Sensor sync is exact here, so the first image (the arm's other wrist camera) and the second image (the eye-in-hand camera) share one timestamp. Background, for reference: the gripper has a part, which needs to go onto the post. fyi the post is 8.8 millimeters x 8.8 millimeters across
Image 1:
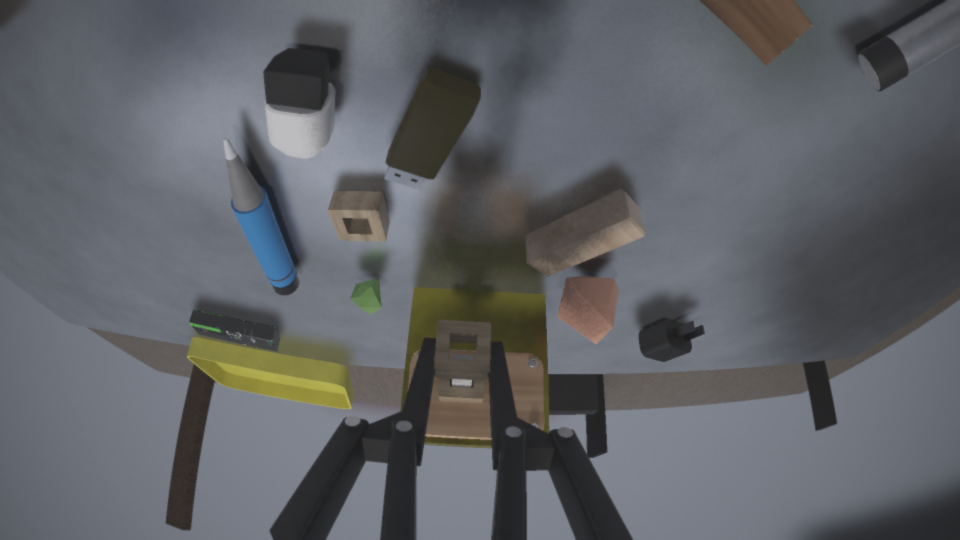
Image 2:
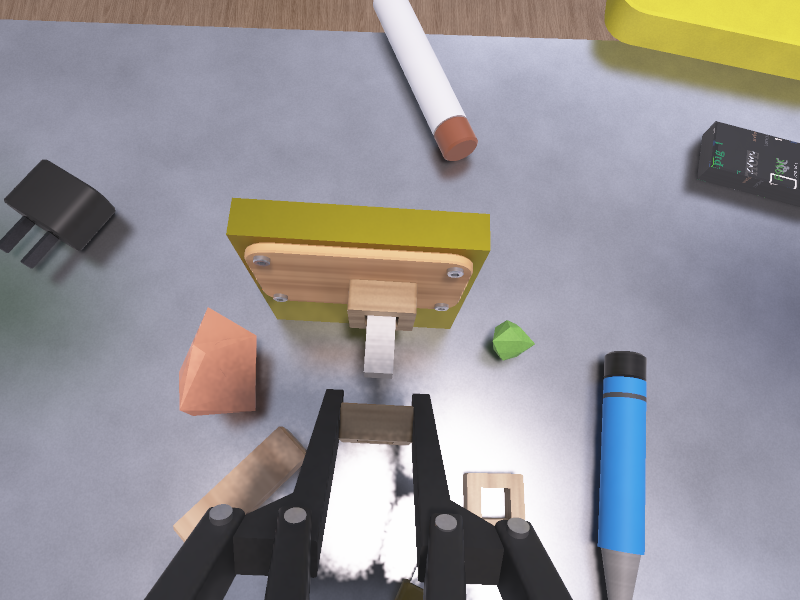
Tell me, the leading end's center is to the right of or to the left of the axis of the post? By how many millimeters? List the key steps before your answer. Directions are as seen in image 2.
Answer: Leading end at (377, 408), post at (378, 375)
Gap along the axis ≈ 9.9 mm
Pushed straight on, it lands at (379, 376)
Its miss has a component of 1.0 px right
Scale that way ≈ 3.25 px/mm
Offset = 1.0 / 3.25 = 0.3 mm
Answer: Right, 0.3 mm
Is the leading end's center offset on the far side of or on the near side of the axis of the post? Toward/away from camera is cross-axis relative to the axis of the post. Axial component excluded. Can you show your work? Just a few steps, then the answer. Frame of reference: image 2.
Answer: Image 2: leading end at (377, 408), post at (378, 375)
Image 1: leading end at (462, 354), post at (462, 364)
Let g be the gap along the axis, d the offset away from image 2's camera, and s the offset to the right in image 2
s ≈ 0.3 mm
In image 2 it looks 9.9 mm out along the axis: 0.98 g + 0.18 d = 9.9
In image 1 it looks 3.8 mm out along the axis: 0.31 g + 0.95 d - 0.01 s = 3.8
Solving: g = 10.0 mm, d = 0.8 mm
Answer: Far side
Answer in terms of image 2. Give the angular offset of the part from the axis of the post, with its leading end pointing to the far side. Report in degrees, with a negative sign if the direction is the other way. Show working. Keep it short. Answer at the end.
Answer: If it were straight, the part would be seen about 83° from end-on
It's seen about 84° from end-on
Its tail end leans 84 - 83 = 1° to the far side, so its leading end points to the near side
Answer: -1
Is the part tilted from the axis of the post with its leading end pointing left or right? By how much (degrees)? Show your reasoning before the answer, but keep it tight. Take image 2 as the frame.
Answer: Leading end at (377, 408)
10 mm back along its center line: (375, 442)
If it were straight, that would be at (375, 442)
The difference has a component of 0.1 px left
At about 3.36 px/mm, that's 0.1 / 3.36 = 0.0 mm
Its tail end leans asin(0.0 / 10) = 0° that way
Answer: 0°
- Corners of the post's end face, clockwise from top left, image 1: (452, 354), (473, 355), (472, 374), (451, 373)
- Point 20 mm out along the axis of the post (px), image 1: (463, 348)
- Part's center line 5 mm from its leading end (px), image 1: (462, 350)
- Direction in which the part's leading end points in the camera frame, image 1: [-0.06, 0.52, 0.85]
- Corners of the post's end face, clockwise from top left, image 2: (363, 372), (393, 373), (392, 378), (364, 377)
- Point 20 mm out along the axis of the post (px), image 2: (374, 442)
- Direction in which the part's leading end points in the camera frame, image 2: [0.05, -0.95, 0.31]
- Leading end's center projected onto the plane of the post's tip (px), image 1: (462, 362)
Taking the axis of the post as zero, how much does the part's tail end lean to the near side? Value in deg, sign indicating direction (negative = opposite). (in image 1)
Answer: 0
